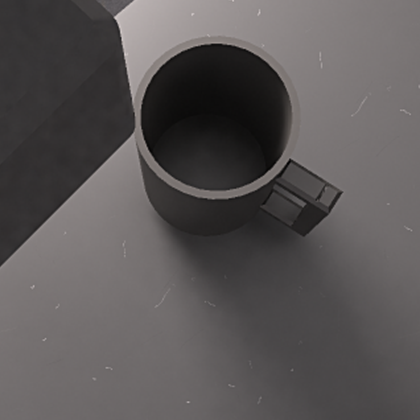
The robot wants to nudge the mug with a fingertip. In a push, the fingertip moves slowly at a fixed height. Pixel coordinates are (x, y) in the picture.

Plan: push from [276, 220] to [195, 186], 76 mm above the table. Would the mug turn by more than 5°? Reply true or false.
true
